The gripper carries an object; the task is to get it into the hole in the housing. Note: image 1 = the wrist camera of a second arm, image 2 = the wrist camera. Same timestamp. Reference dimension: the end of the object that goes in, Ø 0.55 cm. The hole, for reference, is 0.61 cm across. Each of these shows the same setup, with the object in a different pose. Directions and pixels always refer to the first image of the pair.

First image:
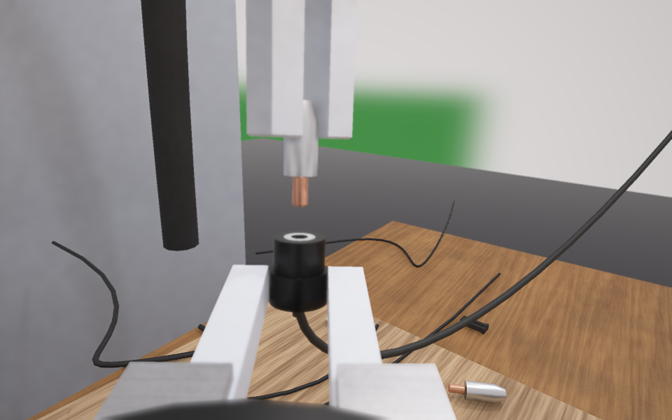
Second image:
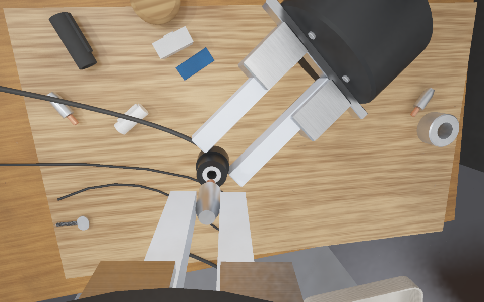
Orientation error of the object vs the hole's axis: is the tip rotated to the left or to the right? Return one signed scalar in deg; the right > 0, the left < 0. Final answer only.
0

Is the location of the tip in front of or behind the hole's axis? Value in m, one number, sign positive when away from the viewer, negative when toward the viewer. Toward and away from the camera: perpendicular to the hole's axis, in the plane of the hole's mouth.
0.000

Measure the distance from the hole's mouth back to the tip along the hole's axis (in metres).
0.011 m

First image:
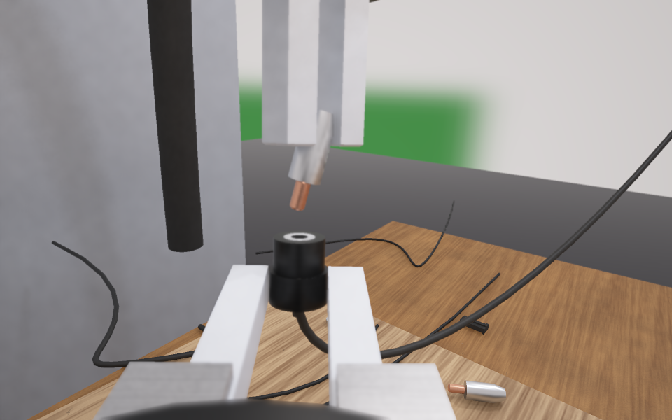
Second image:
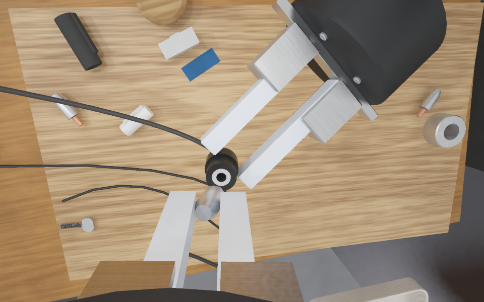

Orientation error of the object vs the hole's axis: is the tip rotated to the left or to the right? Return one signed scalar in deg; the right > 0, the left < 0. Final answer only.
-14

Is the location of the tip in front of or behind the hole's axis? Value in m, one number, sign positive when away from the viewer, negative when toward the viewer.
0.004

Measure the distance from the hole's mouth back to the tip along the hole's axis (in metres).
0.009 m

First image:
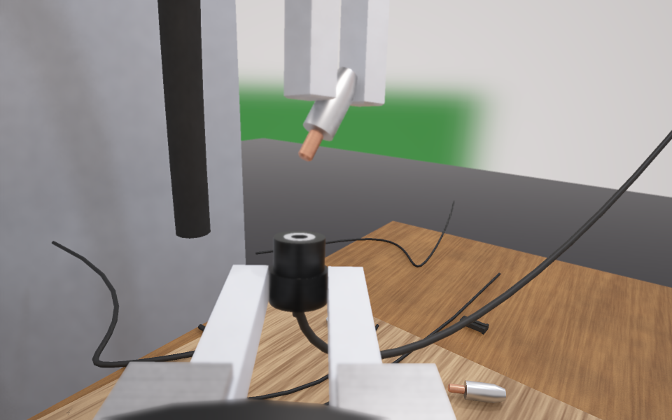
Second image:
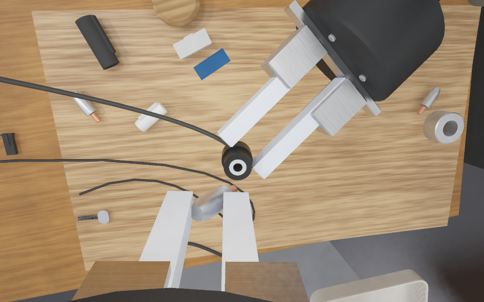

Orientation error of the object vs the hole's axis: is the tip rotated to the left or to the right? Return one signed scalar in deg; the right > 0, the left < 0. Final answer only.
-26

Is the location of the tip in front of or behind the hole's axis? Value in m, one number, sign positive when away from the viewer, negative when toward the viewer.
0.003

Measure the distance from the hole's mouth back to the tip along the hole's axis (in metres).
0.028 m

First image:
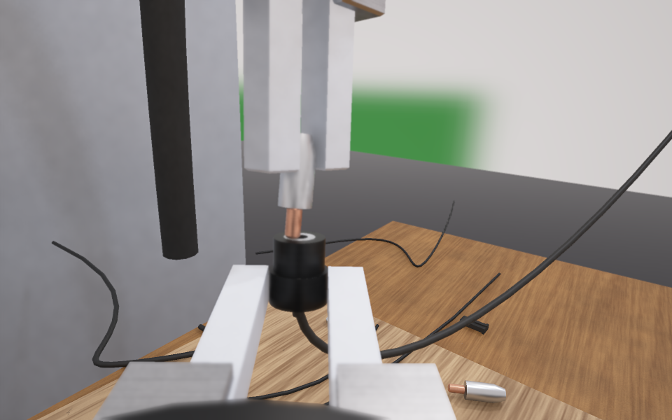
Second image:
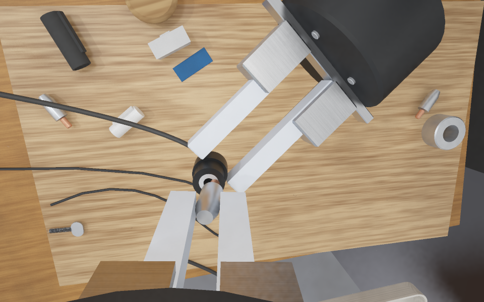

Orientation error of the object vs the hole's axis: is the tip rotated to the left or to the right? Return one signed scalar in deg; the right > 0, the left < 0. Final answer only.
-4

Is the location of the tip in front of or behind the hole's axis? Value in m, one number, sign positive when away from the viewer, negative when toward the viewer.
-0.003

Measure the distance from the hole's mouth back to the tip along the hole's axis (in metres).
0.000 m
